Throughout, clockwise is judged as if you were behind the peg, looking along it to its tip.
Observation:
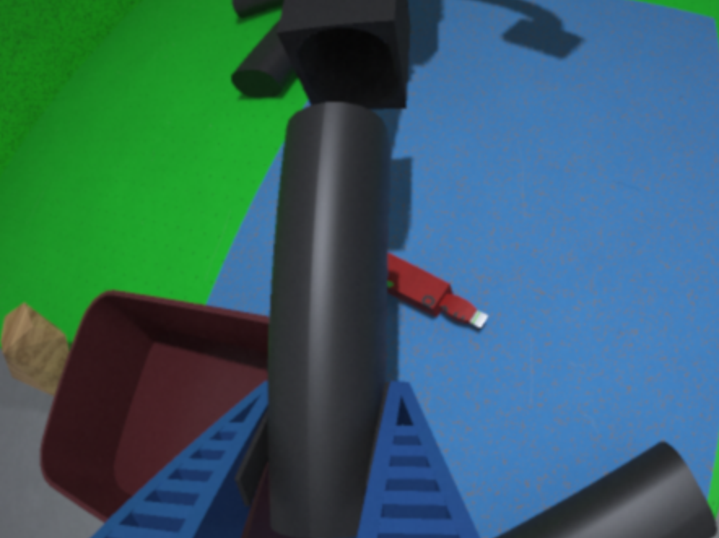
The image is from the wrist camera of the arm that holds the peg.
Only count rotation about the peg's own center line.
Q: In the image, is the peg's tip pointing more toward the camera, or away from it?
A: Away
